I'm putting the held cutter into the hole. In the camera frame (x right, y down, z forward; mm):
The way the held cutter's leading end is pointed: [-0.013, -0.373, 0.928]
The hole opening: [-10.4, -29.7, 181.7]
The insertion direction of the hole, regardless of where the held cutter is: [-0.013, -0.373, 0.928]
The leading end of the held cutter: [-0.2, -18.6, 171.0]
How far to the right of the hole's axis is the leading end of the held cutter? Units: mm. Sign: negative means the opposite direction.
10.0
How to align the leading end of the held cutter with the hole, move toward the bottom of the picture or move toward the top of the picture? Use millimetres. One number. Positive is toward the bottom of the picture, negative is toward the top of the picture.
-6.4
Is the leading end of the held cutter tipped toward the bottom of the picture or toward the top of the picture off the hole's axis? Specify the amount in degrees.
0°
